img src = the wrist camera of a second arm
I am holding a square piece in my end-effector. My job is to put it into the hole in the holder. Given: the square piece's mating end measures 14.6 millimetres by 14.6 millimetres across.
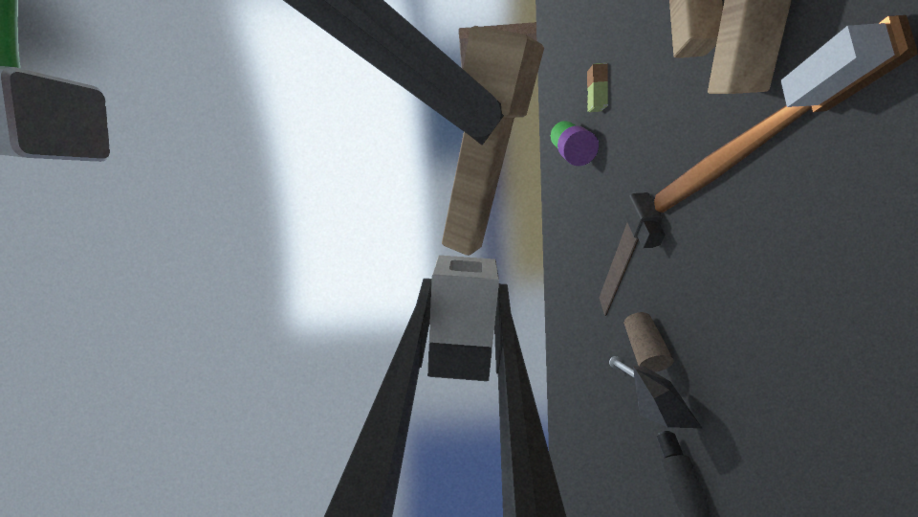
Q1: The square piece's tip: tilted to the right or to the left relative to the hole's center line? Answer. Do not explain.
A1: left
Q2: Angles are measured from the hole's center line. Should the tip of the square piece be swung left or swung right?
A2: It should be swung right.
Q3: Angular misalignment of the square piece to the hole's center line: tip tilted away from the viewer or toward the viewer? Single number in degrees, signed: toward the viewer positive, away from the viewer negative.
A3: -9
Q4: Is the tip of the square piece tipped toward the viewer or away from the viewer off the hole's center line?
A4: away
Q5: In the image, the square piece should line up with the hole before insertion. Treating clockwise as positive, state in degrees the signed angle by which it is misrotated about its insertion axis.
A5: +24°
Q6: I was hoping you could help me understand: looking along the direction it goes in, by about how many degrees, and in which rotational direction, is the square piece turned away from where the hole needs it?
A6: 24° clockwise
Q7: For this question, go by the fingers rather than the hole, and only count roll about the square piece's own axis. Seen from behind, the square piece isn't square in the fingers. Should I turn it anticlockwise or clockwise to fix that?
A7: anticlockwise
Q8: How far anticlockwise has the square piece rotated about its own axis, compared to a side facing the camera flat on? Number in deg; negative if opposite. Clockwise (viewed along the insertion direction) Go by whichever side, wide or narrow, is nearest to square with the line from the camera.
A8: -22
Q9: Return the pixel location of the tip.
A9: (461, 245)
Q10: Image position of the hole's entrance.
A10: (466, 266)
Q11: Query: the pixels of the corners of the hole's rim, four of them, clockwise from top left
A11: (450, 259), (482, 262), (483, 272), (448, 270)
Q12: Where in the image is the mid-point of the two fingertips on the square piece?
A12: (494, 128)
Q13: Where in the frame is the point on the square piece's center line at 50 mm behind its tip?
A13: (488, 130)
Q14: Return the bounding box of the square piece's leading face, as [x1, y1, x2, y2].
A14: [441, 236, 481, 256]
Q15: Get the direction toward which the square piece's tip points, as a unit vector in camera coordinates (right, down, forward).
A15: [-0.20, 0.88, 0.44]
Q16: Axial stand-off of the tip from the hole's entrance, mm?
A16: 9.1 mm
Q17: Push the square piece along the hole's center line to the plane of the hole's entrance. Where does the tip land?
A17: (460, 265)
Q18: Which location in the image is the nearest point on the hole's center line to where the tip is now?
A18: (467, 246)
